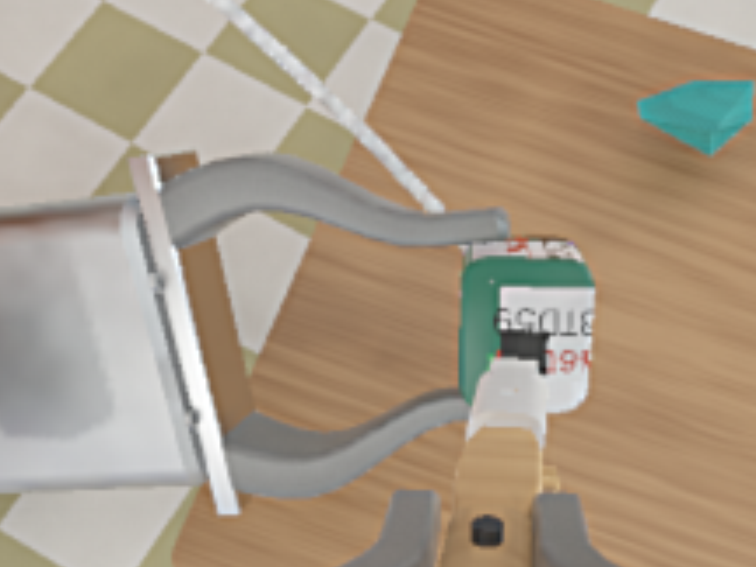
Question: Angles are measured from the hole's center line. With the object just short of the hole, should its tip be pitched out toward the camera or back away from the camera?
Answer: Back away from the camera

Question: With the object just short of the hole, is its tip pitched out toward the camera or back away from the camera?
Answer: Out toward the camera

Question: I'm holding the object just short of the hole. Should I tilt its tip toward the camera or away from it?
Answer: Away from the camera.

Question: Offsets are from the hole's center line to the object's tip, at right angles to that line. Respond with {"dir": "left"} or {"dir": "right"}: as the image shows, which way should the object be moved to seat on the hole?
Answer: {"dir": "right"}

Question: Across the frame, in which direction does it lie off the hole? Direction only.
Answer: left

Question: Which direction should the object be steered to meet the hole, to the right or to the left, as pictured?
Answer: It should be steered to the right.

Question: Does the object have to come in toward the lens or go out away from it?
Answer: in

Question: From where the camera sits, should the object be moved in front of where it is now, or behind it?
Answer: in front

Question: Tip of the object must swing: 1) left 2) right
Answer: 1

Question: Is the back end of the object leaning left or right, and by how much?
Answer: Left, 5°
